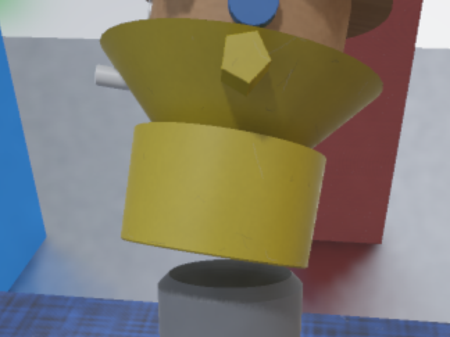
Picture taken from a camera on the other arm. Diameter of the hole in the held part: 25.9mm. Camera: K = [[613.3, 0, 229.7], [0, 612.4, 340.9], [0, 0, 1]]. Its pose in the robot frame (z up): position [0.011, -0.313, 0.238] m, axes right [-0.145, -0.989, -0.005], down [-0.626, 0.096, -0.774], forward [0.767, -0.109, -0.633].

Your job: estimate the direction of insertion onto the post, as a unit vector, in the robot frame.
[-0.33, 0.05, -0.94]
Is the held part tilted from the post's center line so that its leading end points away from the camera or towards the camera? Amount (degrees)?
Towards, 10 degrees
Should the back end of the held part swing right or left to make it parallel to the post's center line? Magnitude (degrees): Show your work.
Leading end at (214, 253)
30 mm back along its center line: (243, 58)
If it were straight, that would be at (212, 48)
The difference has a component of 31.8 px right
At about 6.72 px/mm, that's 31.8 / 6.72 = 4.7 mm
Its back end leans asin(4.7 / 30) = 9° that way, so its leading end points left
Answer: Left, 9 degrees
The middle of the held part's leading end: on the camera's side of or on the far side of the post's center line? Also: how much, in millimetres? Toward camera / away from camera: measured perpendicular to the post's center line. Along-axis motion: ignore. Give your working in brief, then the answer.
Leading end at (214, 253), post at (230, 272)
Gap along the axis ≈ 4.8 mm
Pushed straight on, it lands at (214, 282)
Its miss has a component of 10.4 px towards the camera
Scale that way ≈ 1.42 px/mm
Offset = 10.4 / 1.42 = 7.3 mm
Answer: Camera's side, 7.3 mm
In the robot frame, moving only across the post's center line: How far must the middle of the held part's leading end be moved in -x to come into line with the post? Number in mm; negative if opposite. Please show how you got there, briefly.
Move right ≈ 2.7 mm, along [-0.13, -0.99, -0.01]
Move away from the camera ≈ 7.3 mm, along [0.94, -0.12, -0.33]
x: 2.7 × -0.13 + 7.3 × 0.94 = 6.5 mm
Answer: -6.5
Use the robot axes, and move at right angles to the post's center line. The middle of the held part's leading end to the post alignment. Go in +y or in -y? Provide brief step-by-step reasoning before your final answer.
Move right ≈ 2.7 mm, along [-0.13, -0.99, -0.01]
Move away from the camera ≈ 7.3 mm, along [0.94, -0.12, -0.33]
y: 2.7 × -0.99 + 7.3 × -0.12 = -3.5 mm
Answer: -y
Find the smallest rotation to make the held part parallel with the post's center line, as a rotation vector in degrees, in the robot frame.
[-10, -9, 3]
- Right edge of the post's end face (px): (291, 272)
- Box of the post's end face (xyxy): [168, 259, 291, 287]
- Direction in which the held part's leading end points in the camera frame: [-0.16, 0.97, 0.16]
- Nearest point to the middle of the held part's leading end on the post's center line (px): (230, 244)
